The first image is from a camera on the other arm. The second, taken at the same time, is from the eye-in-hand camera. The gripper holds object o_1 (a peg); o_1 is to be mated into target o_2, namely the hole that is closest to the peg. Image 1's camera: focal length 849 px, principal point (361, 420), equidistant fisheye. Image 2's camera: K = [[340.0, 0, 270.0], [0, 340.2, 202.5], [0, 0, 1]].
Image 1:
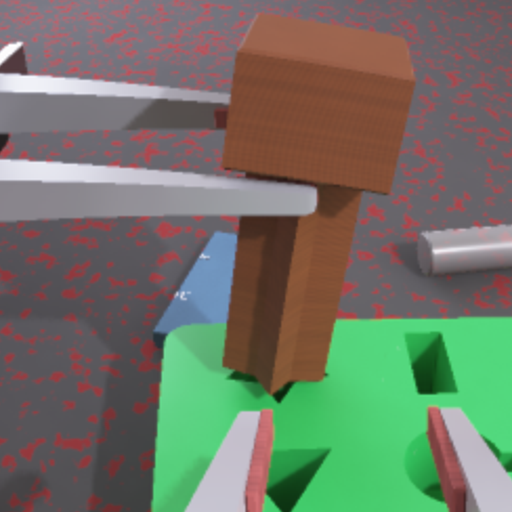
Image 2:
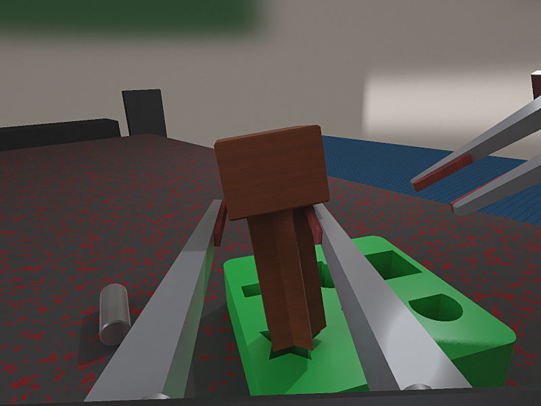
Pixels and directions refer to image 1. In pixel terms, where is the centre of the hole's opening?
(276, 365)

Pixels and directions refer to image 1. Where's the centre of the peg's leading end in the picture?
(273, 366)

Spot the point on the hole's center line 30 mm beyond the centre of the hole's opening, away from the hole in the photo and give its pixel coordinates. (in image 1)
(276, 292)

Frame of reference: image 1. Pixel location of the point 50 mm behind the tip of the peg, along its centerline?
(296, 227)

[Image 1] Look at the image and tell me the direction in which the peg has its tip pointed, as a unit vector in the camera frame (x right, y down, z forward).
[-0.19, 0.76, 0.62]

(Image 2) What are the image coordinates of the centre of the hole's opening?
(289, 339)

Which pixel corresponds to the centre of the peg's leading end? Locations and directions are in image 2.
(296, 335)

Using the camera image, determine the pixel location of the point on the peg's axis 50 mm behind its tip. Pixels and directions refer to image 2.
(280, 247)

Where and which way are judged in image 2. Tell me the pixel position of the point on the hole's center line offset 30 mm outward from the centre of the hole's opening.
(288, 290)

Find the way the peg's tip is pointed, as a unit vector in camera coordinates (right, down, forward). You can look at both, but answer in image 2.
[0.17, 0.96, 0.23]

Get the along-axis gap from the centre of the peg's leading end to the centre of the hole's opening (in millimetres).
2.6 mm

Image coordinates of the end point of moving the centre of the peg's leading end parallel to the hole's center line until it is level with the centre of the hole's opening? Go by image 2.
(296, 339)

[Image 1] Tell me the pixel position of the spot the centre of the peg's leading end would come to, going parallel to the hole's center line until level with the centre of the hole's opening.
(273, 372)

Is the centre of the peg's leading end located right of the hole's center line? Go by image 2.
yes

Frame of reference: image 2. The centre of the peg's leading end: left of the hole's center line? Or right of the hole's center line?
right

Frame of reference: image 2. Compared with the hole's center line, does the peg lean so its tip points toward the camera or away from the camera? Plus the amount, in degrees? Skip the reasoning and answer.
toward, 6°

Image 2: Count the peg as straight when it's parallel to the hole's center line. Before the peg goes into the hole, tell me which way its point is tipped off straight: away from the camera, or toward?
Toward

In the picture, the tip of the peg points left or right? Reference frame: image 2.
right

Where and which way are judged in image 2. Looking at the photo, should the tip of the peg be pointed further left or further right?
It should be pointed further left.

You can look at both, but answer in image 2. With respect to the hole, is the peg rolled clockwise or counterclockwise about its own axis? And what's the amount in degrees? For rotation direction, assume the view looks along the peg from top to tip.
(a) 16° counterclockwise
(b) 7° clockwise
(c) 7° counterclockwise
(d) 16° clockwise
b

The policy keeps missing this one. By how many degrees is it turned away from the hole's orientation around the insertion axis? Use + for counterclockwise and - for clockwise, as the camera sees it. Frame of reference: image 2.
-7°
